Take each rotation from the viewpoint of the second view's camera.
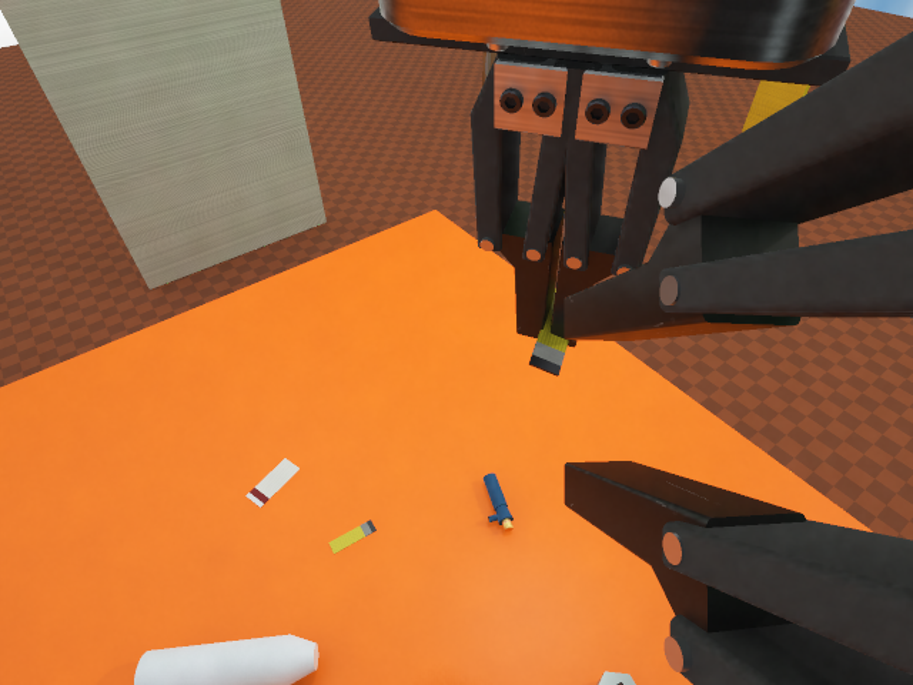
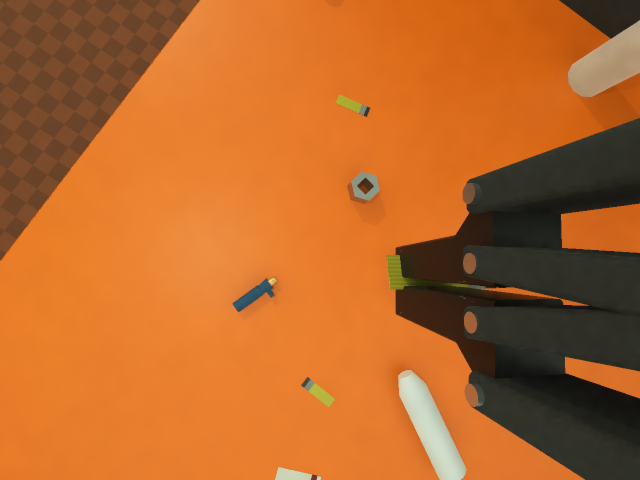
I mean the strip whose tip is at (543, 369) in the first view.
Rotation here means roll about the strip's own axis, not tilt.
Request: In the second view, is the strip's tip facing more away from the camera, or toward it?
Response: away
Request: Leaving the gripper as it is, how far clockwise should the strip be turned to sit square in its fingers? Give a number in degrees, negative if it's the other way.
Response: 14
